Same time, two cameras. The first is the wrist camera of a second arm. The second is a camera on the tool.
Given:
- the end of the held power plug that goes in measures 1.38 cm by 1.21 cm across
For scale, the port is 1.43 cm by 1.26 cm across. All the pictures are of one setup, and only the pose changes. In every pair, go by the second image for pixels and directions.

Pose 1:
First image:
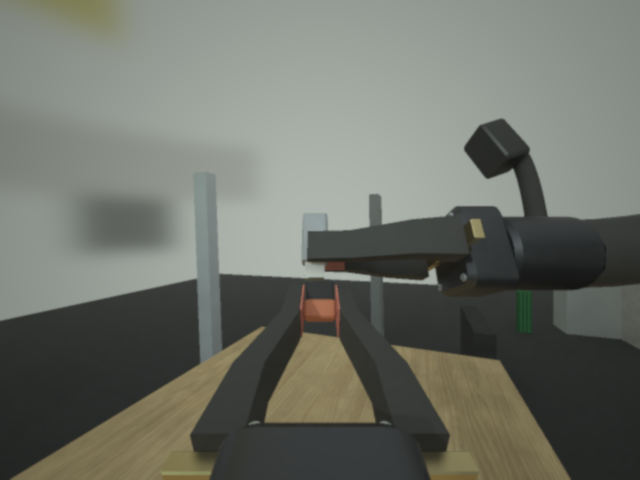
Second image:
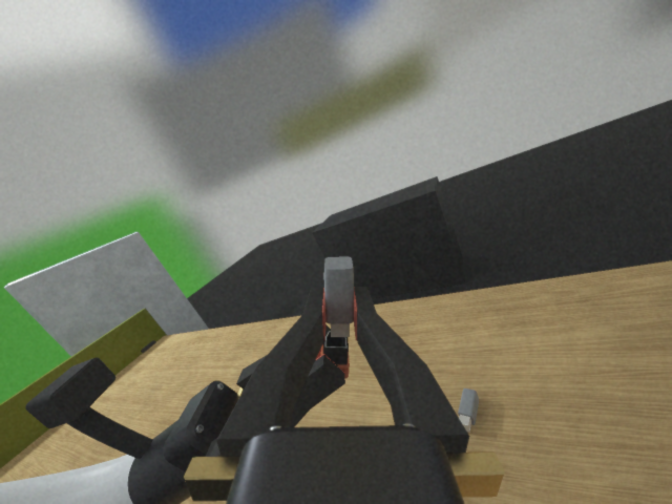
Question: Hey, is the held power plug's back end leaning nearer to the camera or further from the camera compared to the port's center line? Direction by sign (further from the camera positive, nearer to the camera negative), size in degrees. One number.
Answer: 0
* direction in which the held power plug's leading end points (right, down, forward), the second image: [0.02, 0.93, 0.36]

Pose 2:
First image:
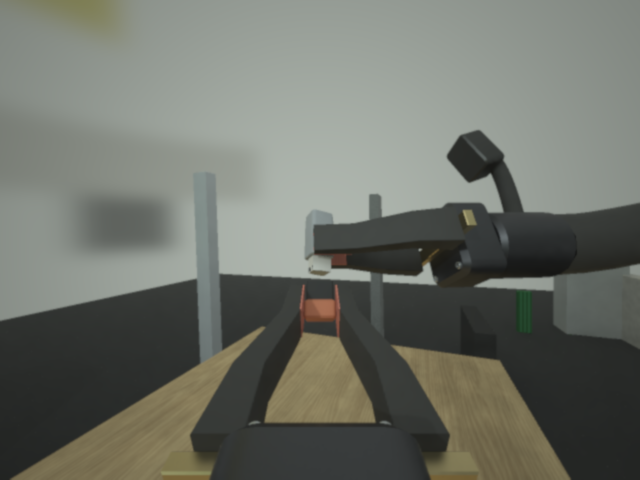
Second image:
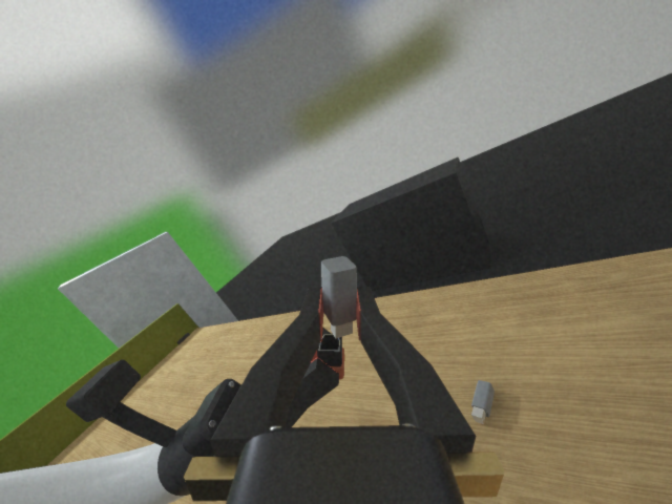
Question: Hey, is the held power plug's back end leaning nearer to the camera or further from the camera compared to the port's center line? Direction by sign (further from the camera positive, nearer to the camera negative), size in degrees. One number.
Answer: 0
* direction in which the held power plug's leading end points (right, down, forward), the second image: [0.03, 0.92, 0.40]

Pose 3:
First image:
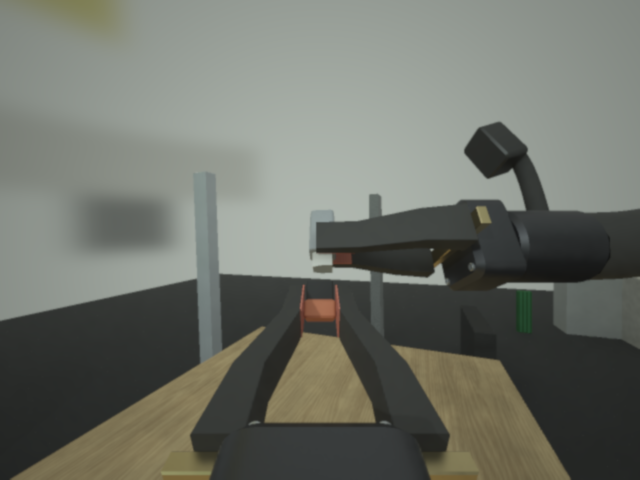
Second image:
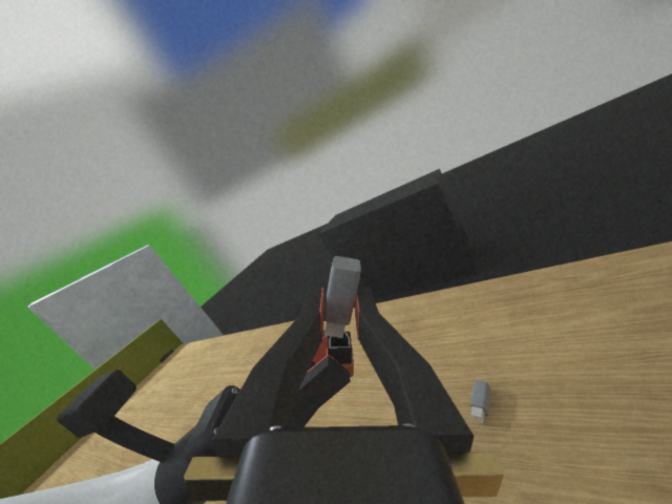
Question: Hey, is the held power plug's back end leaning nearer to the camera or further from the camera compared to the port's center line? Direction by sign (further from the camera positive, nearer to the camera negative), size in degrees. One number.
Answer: 0
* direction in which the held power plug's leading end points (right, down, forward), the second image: [-0.16, 0.92, 0.36]

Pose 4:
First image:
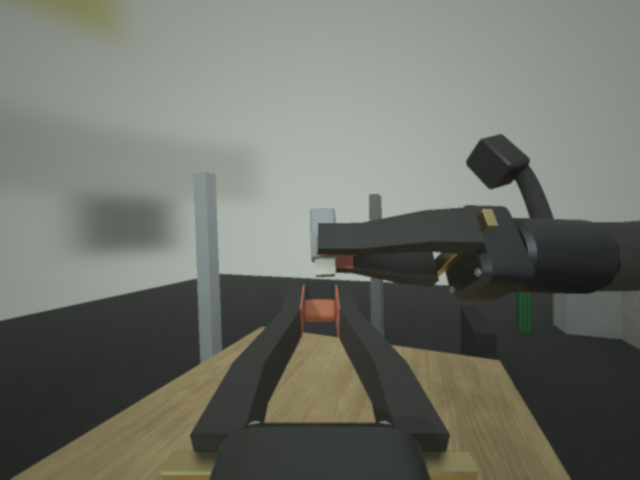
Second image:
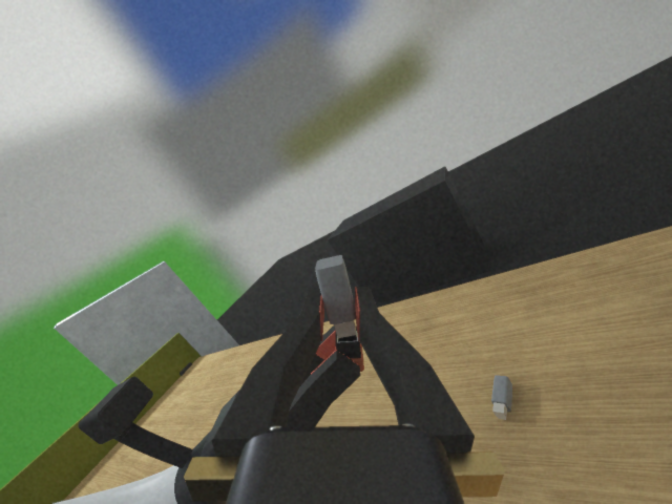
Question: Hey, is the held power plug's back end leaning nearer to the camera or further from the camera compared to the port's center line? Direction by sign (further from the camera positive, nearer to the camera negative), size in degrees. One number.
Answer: 3
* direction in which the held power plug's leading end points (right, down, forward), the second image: [0.23, 0.93, 0.28]

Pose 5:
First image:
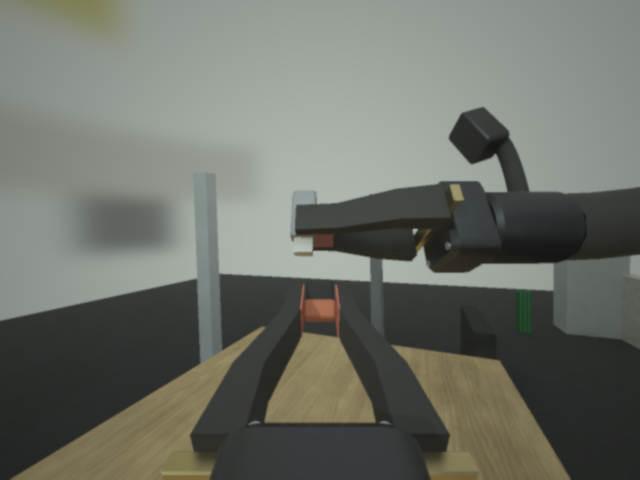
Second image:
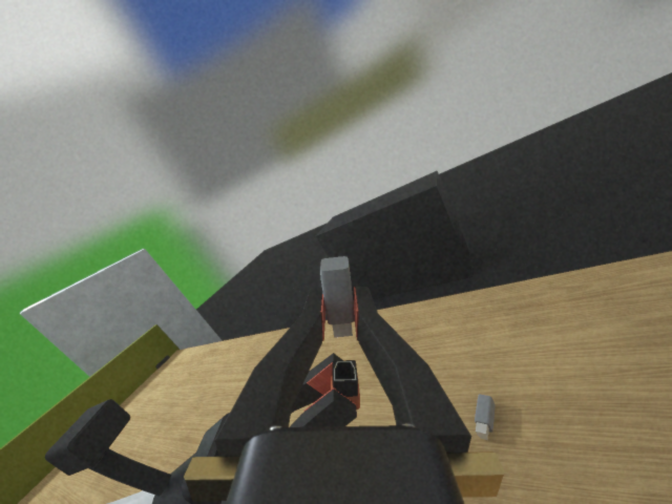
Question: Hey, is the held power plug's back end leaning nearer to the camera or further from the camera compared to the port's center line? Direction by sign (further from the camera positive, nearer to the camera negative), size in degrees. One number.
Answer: -1
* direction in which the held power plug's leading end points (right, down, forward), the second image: [0.12, 0.92, 0.37]

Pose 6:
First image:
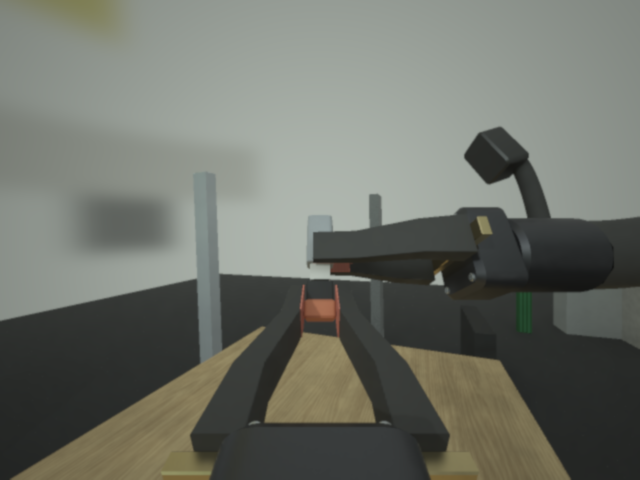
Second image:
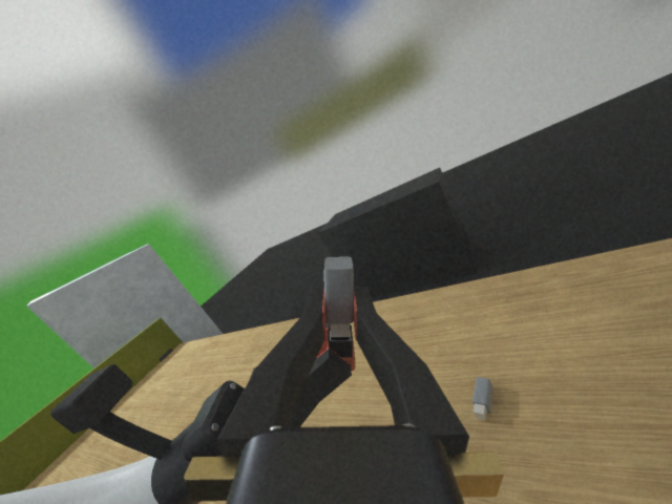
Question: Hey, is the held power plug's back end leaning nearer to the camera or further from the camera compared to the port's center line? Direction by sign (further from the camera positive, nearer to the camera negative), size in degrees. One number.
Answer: 0
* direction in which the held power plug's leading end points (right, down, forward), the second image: [0.02, 0.93, 0.36]
